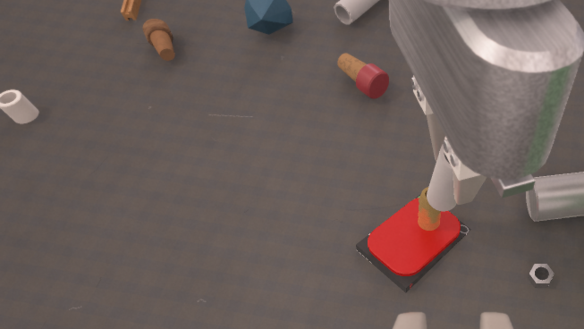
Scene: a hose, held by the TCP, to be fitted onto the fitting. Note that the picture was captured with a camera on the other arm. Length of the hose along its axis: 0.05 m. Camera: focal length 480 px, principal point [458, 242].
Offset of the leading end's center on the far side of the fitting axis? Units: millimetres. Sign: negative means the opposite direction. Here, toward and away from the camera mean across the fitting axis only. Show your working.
Leading end at [442, 196], fitting at [430, 194]
Gap along the axis ≈ 2.6 mm
Pushed straight on, it lands at [442, 199]
Its miss has a component of 4.5 px to the near side
Scale that way ≈ 1.37 px/mm
Offset = 4.5 / 1.37 = 3.3 mm
Final answer: -3.3
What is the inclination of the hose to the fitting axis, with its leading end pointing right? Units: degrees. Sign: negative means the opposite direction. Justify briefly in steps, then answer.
Leading end at [442, 196]
30 mm back along its center line: [451, 173]
If it were straight, that would be at [446, 159]
The difference has a component of 6.3 px right
At about 1.96 px/mm, that's 6.3 / 1.96 = 3.2 mm
Its rear end leans asin(3.2 / 30) = 6° that way, so its leading end points left
Final answer: -6
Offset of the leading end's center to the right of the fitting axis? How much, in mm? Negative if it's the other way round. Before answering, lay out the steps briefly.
Leading end at [442, 196], fitting at [430, 194]
Gap along the axis ≈ 2.6 mm
Pushed straight on, it lands at [442, 199]
Its miss has a component of 11.6 px right
Scale that way ≈ 1.75 px/mm
Offset = 11.6 / 1.75 = 6.6 mm
Final answer: +6.6
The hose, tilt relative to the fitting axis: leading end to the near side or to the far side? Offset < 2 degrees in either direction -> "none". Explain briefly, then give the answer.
If it were straight, the hose would be seen about 39° from end-on
It's seen about 25° from end-on
Its rear end leans 39 - 25 = 14° to the near side, so its leading end points to the far side
Final answer: far side
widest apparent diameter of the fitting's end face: 19 px
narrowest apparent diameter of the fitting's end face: 14 px
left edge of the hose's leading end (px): [426, 194]
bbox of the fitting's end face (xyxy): [421, 186, 440, 201]
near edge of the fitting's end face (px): [430, 201]
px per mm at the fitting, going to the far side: 1.4
